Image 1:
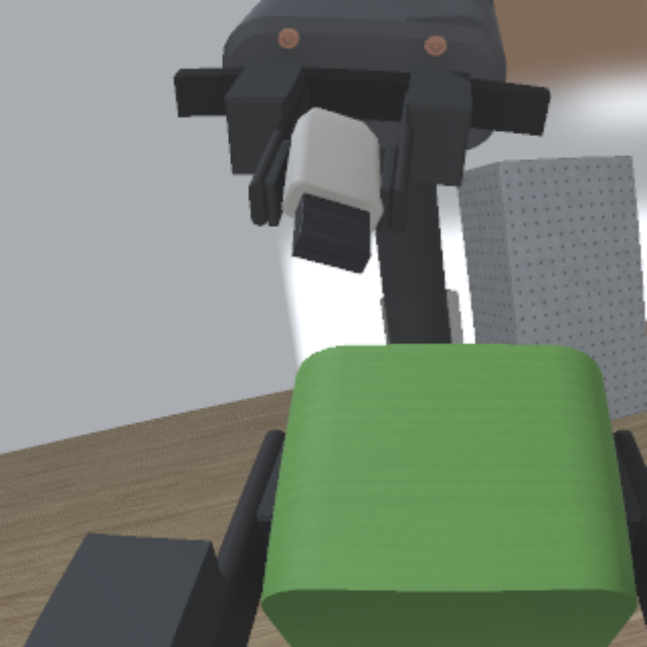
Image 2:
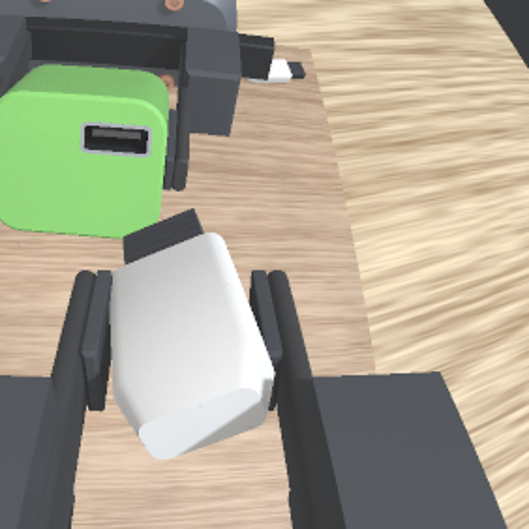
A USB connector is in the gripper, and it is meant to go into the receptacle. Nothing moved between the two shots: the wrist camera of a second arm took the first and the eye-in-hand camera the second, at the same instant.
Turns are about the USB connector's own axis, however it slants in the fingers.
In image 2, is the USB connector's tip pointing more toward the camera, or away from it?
away

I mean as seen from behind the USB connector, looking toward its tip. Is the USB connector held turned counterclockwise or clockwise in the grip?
counterclockwise

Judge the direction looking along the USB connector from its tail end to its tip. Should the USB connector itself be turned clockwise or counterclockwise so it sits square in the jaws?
clockwise

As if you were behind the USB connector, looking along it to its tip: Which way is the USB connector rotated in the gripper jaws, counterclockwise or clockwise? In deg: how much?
counterclockwise, 21°

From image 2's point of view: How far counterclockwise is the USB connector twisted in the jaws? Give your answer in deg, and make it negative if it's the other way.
+21
